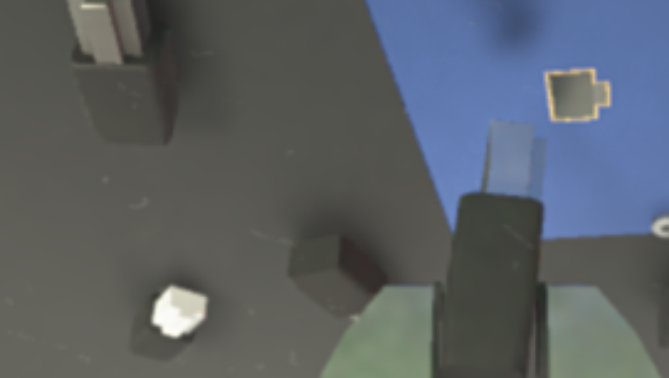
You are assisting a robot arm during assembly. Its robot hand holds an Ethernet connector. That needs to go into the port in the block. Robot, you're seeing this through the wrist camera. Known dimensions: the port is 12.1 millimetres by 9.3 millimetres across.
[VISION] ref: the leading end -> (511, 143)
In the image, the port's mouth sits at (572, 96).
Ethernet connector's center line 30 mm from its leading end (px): (490, 317)
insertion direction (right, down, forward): [0.01, -0.92, 0.39]

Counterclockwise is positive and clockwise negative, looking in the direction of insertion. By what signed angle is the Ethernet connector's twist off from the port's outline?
-9°
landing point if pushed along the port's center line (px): (511, 84)

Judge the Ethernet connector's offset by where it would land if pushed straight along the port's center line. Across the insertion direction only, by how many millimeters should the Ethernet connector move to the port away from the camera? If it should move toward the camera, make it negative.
+3.3 mm

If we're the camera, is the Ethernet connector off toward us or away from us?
toward us
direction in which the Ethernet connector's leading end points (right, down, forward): [0.11, -0.91, 0.40]
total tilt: 6°
